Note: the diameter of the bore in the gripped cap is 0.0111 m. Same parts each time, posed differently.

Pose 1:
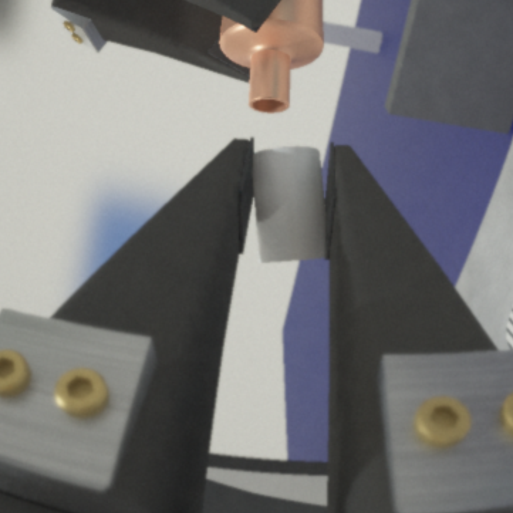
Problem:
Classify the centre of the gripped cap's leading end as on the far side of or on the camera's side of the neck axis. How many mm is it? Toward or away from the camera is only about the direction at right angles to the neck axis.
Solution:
13.6 mm to the camera's side
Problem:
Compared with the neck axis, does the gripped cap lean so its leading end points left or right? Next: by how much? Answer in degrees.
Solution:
6° left
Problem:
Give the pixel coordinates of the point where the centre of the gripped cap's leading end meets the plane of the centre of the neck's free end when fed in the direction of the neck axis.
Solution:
[287, 83]

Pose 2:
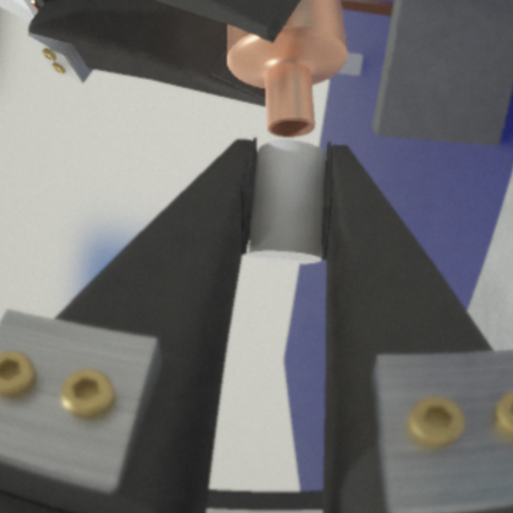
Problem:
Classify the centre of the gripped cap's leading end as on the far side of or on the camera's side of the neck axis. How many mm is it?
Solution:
2.8 mm to the far side
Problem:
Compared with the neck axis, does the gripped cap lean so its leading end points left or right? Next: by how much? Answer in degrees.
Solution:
7° right
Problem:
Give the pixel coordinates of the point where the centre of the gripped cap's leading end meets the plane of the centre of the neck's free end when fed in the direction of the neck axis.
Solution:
[290, 133]

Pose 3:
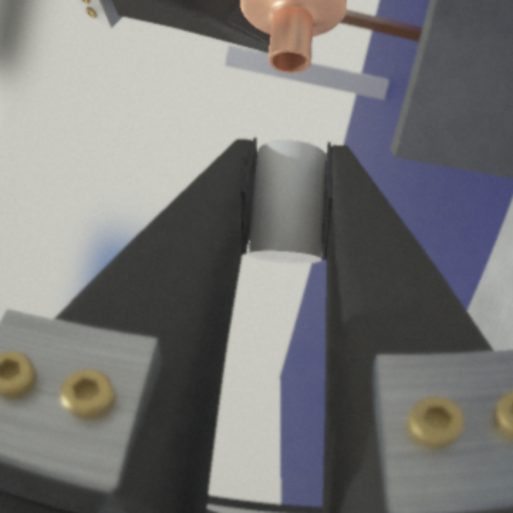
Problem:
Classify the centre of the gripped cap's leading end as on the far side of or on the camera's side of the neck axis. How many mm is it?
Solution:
1.8 mm to the camera's side
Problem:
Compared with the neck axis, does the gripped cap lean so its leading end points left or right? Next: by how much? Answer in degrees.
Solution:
1° right
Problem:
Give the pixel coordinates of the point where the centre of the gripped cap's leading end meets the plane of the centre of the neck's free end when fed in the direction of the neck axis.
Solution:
[297, 58]

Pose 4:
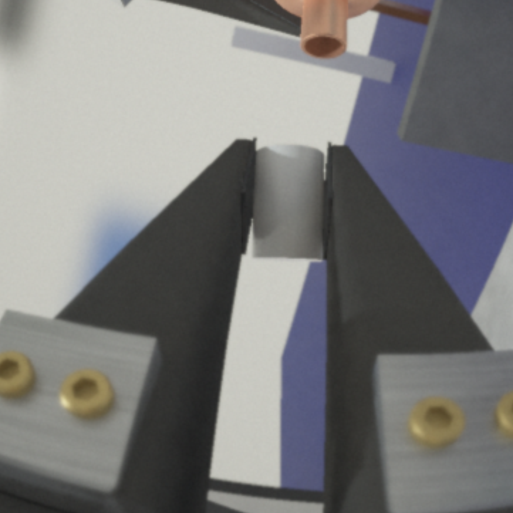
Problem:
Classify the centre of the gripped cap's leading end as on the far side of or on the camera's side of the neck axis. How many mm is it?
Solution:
7.8 mm to the far side
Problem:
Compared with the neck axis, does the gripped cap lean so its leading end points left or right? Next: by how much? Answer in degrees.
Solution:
2° left
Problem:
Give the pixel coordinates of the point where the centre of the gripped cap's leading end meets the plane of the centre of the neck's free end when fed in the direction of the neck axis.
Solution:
[296, 63]

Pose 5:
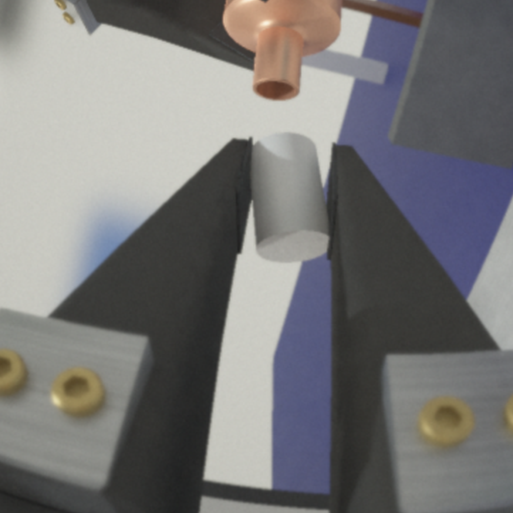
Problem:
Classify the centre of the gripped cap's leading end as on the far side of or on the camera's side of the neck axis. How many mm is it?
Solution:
6.0 mm to the far side
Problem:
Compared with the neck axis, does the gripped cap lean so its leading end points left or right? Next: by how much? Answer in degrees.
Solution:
9° left
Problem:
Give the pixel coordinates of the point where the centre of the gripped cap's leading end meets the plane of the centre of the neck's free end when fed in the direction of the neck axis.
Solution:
[286, 103]

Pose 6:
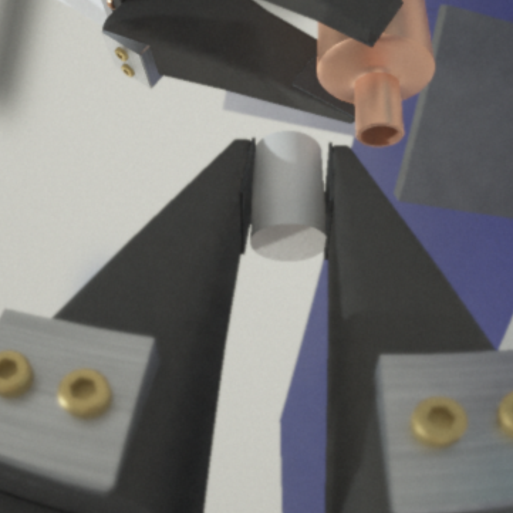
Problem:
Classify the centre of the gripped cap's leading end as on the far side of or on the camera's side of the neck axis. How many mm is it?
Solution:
2.8 mm to the far side
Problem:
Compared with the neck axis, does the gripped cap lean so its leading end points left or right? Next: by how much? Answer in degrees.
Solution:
4° left
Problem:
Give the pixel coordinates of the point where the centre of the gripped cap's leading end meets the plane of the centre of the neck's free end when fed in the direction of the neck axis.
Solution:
[288, 142]

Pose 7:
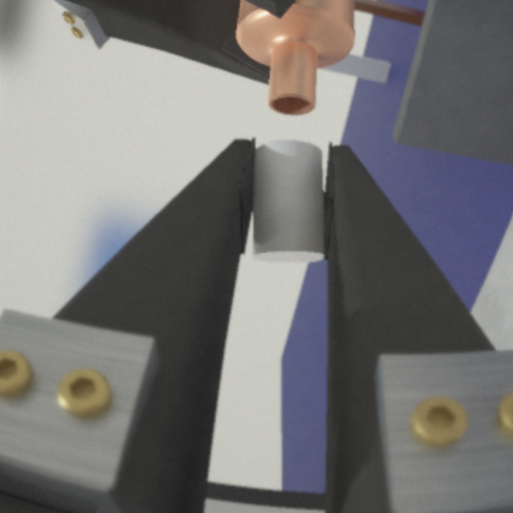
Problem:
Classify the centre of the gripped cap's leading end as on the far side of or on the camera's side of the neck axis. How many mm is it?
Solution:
3.8 mm to the far side
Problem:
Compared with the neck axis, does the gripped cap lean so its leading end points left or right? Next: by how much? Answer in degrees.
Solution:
3° left
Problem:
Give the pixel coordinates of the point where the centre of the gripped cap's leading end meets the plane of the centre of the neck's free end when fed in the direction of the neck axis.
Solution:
[290, 113]

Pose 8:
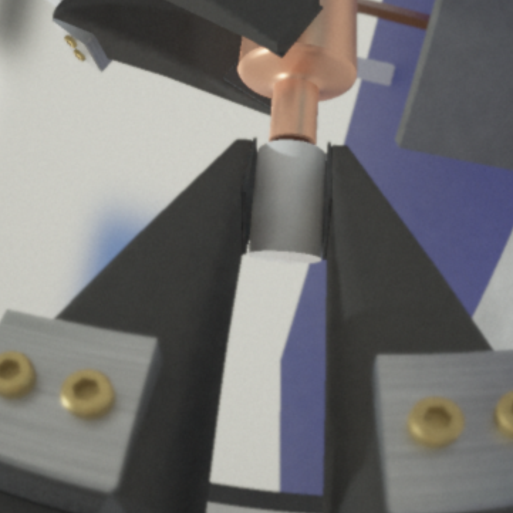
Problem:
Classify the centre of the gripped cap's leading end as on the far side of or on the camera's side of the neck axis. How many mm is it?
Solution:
0.0 mm
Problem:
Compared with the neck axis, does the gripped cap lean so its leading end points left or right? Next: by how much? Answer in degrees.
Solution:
0°
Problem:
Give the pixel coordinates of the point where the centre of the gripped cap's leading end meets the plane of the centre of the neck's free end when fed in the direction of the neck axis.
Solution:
[292, 143]
